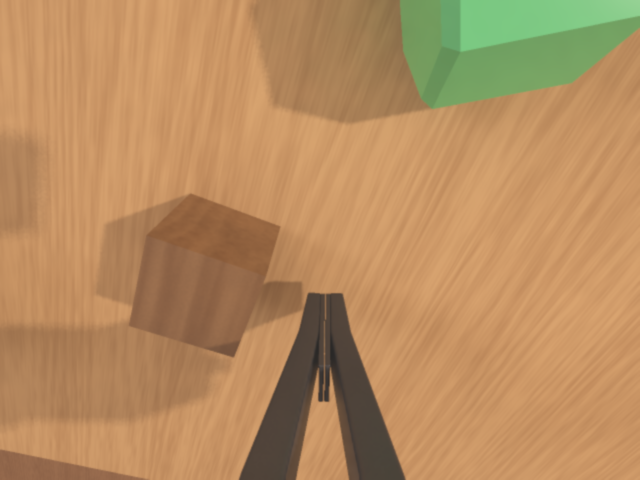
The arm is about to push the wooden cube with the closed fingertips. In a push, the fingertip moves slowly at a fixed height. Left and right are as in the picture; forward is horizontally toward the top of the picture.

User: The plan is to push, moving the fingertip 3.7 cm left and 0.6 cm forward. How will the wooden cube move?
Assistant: It slides, and turns clockwise by about 15° (seen from above).

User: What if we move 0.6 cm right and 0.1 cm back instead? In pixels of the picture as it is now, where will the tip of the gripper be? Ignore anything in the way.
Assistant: (339, 311)

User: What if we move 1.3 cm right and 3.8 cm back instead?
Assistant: (352, 375)
